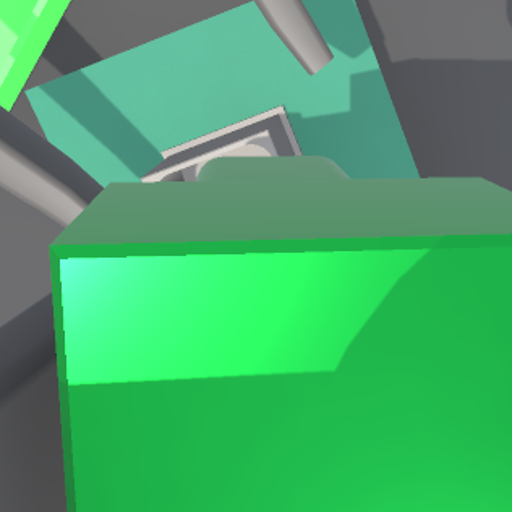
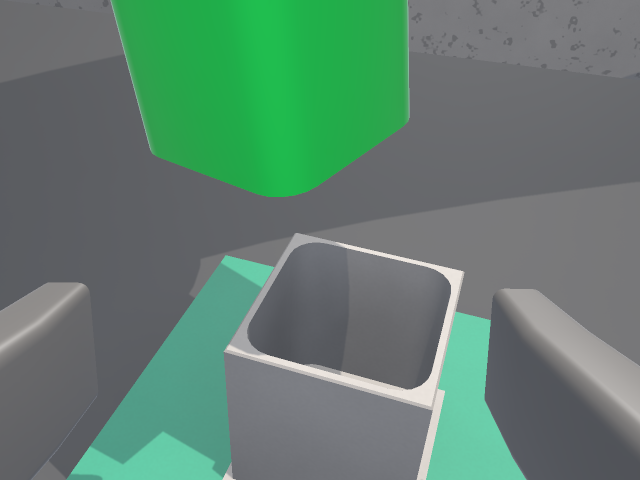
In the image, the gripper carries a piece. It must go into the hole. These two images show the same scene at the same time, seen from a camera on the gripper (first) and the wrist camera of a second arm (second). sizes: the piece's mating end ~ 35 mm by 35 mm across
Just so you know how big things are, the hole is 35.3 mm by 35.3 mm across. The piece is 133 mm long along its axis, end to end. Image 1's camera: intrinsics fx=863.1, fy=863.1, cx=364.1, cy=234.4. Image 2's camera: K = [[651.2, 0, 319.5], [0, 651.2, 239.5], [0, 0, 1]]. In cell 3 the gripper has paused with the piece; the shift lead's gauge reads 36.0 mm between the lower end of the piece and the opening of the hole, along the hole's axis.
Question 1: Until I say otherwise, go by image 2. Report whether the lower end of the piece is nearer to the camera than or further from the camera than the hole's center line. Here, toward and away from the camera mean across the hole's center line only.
further
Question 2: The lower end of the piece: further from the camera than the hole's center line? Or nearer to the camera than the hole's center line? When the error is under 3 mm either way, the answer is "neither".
further
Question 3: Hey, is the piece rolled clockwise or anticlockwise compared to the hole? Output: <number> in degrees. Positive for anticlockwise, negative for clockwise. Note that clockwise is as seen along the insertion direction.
-21
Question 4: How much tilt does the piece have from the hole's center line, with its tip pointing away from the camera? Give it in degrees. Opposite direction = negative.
-2
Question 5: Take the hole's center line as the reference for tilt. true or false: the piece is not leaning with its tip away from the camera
true
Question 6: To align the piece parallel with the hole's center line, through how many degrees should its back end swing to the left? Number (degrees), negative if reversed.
-8
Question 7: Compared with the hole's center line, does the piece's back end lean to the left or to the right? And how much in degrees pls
8 degrees left
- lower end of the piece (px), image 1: (271, 227)
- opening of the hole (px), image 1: (230, 217)
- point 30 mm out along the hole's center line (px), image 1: (214, 243)
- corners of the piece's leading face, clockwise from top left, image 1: (195, 156), (342, 155), (342, 295), (200, 299)
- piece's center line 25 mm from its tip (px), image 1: (276, 249)
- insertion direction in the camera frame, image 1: [-0.02, -0.24, 0.97]
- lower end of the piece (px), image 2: (280, 130)
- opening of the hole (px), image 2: (353, 307)
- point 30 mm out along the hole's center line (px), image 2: (366, 179)
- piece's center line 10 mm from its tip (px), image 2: (272, 73)
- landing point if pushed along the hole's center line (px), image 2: (279, 288)
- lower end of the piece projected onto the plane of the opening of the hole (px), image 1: (282, 198)
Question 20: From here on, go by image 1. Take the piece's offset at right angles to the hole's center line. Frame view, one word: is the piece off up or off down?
up
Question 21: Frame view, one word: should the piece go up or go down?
down
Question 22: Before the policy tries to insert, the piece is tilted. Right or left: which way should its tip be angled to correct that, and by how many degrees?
Right, 8 degrees
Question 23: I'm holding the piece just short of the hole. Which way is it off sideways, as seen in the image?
Right.
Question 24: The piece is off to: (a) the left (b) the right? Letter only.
b
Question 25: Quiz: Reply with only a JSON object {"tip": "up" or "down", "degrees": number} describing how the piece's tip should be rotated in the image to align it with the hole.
{"tip": "up", "degrees": 3}
